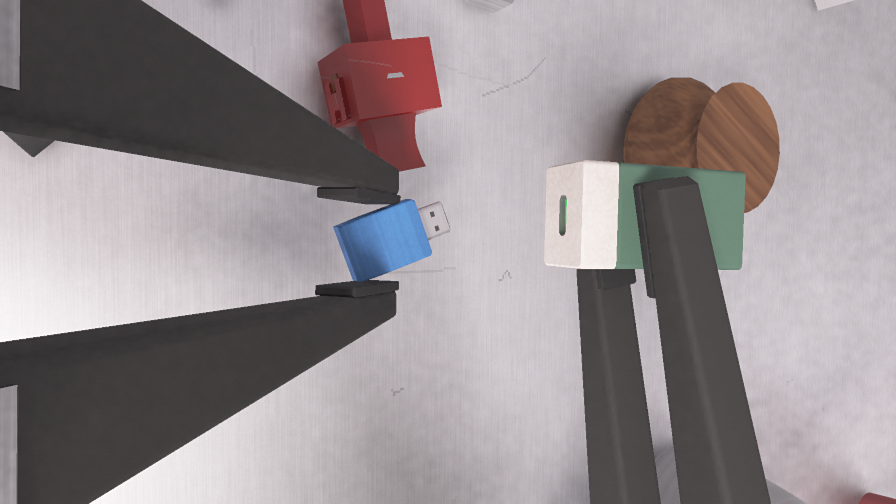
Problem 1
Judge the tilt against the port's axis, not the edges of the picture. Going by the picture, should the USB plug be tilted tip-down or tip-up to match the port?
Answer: tip-down
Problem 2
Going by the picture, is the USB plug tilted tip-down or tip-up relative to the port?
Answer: tip-up
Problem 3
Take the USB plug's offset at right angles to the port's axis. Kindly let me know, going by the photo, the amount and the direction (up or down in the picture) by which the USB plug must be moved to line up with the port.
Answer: Up, 1.3 mm
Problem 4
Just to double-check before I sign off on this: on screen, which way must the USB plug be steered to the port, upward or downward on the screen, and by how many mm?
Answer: Upward, 1.3 mm
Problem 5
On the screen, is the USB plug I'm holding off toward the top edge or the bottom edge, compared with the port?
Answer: bottom
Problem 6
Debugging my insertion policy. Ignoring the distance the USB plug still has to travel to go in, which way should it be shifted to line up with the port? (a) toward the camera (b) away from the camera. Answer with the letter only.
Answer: a
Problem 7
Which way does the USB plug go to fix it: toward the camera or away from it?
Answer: Toward the camera, 31.7 mm.
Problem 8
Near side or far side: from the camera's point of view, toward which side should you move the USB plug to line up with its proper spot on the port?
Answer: Near side
